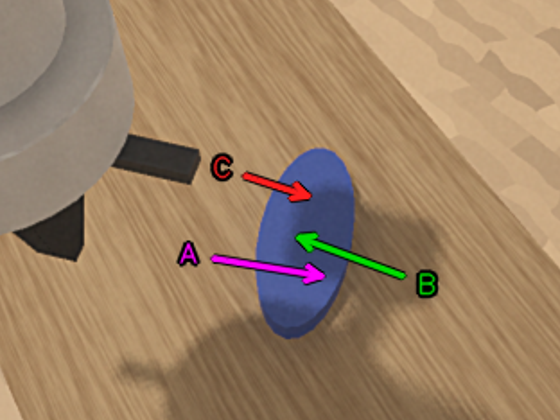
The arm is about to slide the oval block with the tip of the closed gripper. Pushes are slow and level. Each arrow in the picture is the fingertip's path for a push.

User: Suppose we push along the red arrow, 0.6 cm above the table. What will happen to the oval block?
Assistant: It slides, and turns clockwise by about 20° (seen from above).
